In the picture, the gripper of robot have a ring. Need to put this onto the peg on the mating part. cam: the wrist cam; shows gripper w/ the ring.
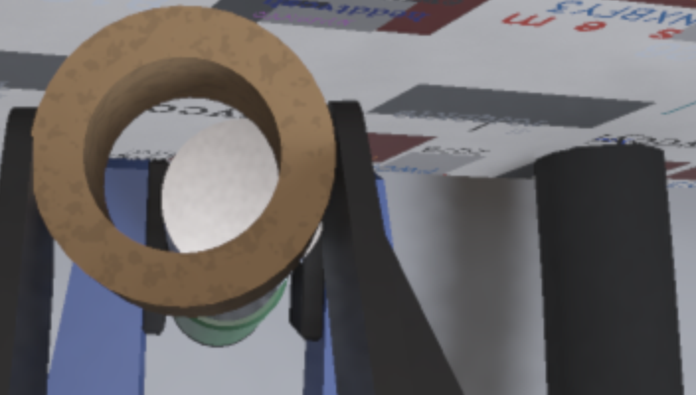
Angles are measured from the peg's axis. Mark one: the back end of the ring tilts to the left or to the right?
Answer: left
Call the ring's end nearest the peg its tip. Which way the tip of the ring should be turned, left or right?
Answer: It should be turned to the left.
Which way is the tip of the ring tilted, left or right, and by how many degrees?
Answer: Right, 2.6 degrees
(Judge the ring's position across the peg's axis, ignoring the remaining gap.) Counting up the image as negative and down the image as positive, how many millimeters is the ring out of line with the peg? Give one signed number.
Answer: -1 mm
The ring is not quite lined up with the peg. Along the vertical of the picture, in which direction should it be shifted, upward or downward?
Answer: Downward
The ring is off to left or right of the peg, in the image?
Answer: Left
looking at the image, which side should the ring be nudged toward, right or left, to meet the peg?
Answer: right
